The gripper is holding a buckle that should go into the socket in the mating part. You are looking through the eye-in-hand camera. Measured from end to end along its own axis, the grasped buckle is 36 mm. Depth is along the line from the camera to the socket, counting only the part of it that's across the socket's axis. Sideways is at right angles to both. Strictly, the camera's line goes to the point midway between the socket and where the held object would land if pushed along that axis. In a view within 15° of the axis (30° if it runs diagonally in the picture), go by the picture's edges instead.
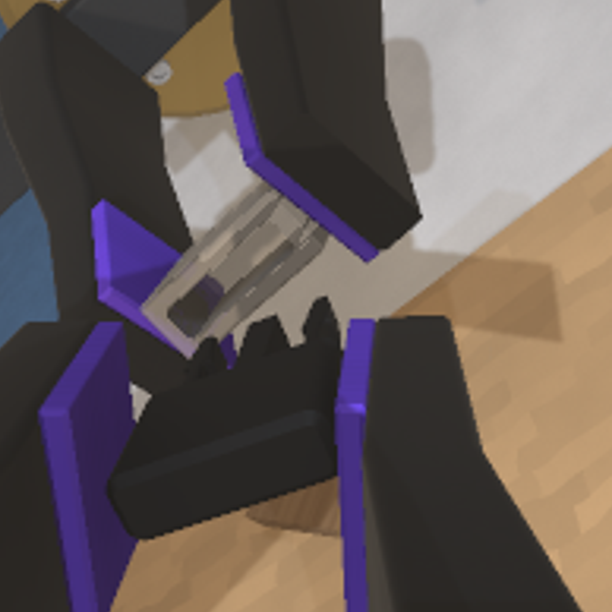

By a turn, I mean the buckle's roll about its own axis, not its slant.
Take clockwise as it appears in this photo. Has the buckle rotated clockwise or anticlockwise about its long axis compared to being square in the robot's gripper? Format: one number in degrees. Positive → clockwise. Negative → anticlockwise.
-19
